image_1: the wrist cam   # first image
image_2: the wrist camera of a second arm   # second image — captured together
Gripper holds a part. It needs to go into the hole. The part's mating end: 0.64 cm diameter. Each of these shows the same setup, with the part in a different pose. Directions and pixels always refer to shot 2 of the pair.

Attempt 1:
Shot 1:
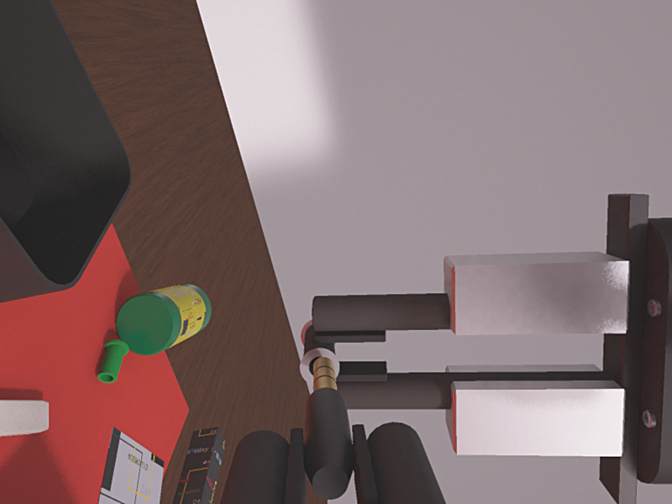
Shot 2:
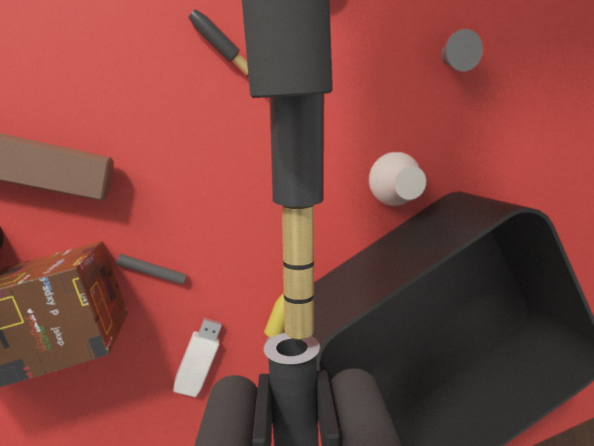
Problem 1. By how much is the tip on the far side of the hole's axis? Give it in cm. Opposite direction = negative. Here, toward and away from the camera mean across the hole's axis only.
-0.12
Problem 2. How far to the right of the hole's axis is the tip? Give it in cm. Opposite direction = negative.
0.18
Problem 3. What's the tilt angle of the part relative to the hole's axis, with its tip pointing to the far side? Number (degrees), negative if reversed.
0
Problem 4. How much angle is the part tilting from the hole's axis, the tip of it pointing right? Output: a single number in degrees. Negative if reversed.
-1

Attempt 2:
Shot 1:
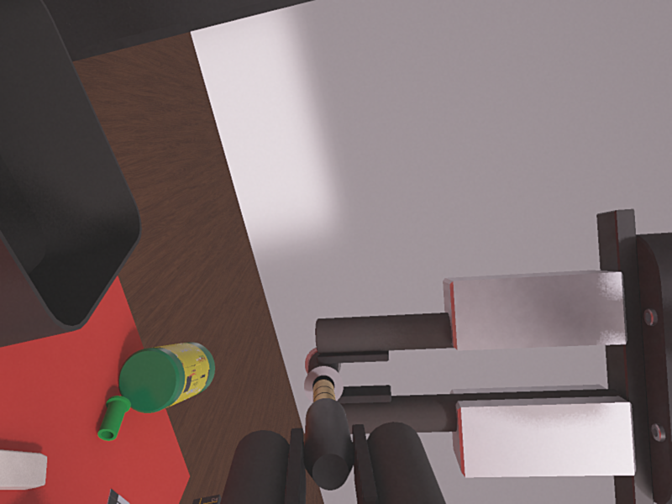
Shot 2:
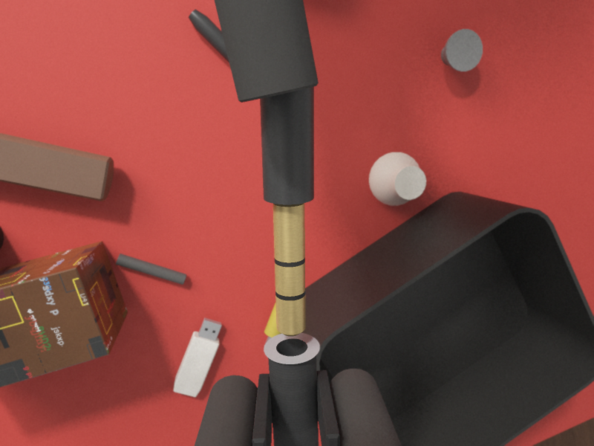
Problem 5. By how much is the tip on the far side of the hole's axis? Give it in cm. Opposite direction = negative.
0.01
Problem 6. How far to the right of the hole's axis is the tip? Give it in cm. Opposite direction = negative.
0.00
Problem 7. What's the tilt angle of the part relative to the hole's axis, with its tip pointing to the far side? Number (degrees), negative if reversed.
1
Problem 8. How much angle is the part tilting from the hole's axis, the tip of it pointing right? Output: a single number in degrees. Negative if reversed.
-1

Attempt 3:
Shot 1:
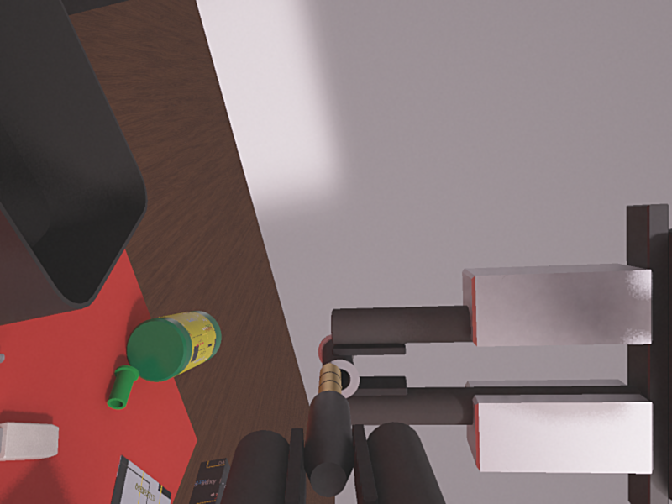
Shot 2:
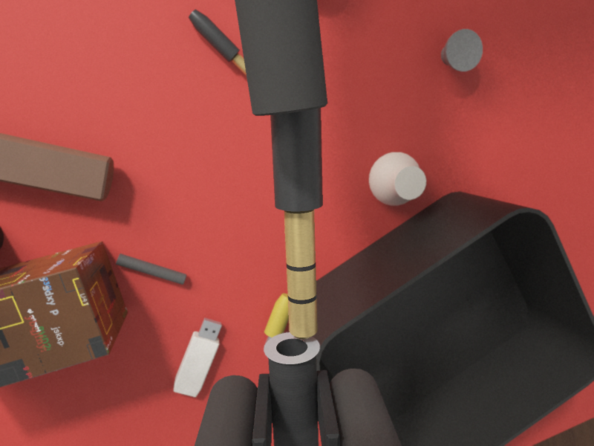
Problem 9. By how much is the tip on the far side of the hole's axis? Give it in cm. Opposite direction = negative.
0.28
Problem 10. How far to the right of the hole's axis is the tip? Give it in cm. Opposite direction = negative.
0.27
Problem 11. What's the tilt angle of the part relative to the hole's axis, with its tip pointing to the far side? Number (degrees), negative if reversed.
-1
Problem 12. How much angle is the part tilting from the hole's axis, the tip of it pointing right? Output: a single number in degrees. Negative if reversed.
0

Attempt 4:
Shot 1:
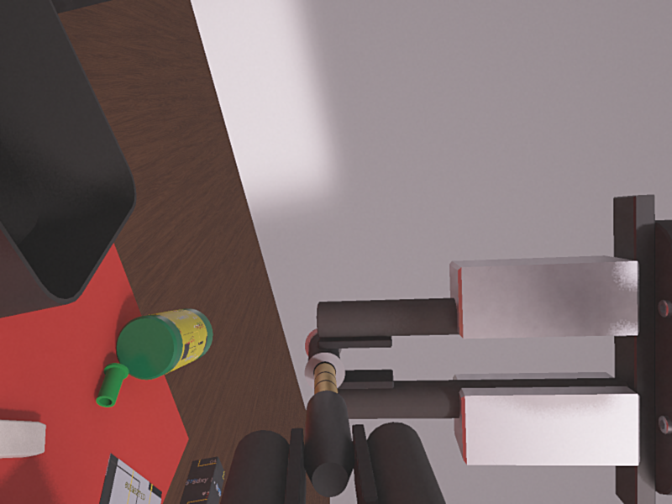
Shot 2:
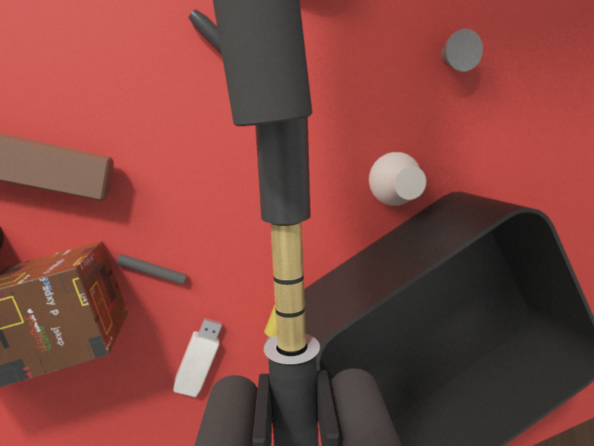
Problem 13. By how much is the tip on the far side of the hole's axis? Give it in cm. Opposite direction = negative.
0.00
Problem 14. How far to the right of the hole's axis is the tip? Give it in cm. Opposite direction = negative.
0.00
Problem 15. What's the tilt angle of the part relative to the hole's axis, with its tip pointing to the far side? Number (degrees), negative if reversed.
0
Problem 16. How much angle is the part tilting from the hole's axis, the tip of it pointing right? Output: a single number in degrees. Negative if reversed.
0

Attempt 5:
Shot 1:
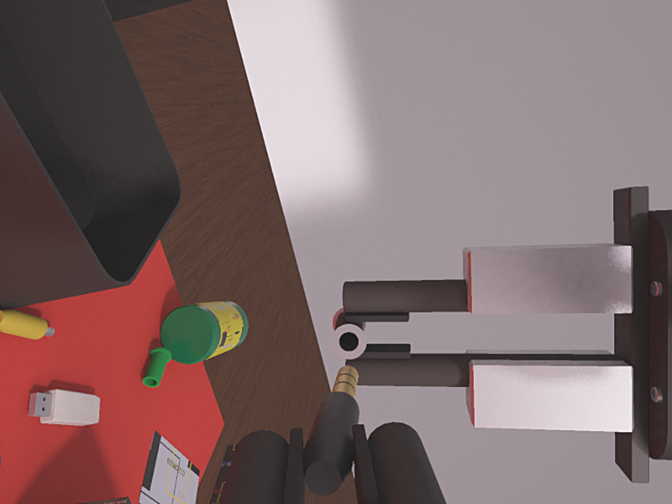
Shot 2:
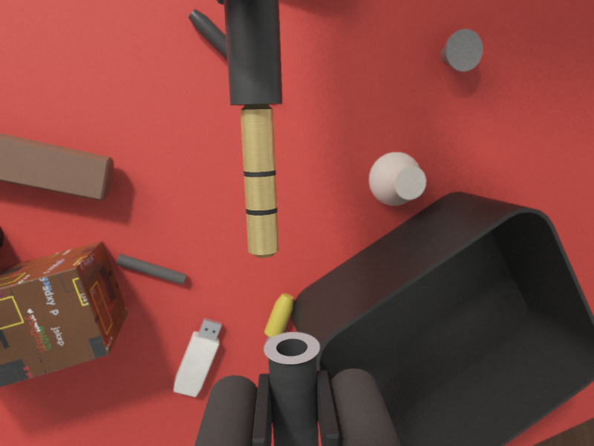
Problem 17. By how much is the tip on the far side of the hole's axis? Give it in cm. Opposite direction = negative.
0.05
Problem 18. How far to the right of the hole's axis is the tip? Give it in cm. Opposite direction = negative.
-0.49
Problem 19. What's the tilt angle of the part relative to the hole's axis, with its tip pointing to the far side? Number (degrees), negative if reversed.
-4
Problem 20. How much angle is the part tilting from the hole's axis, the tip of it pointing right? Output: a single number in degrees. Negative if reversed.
-1

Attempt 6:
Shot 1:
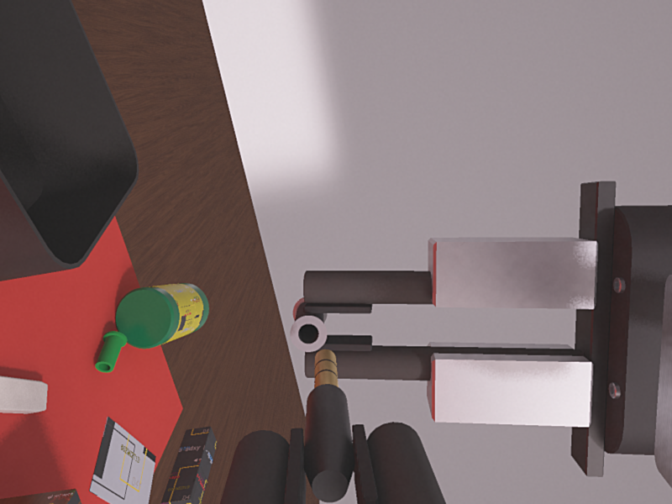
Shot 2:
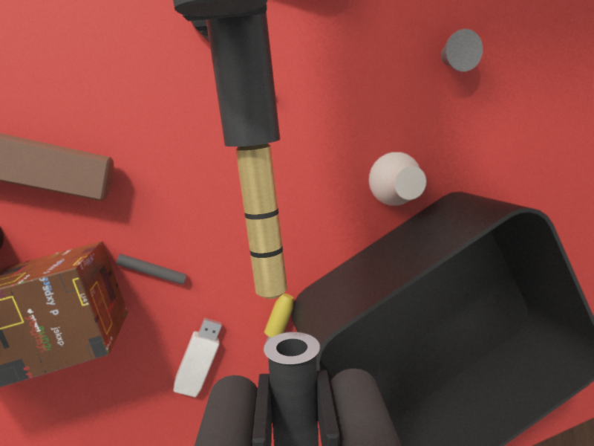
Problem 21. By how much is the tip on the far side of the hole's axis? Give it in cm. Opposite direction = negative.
-0.52
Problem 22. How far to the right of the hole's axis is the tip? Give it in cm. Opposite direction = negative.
-0.36
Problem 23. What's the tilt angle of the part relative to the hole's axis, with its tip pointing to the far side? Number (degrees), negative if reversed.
0
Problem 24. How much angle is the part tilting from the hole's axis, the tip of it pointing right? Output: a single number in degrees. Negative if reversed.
4
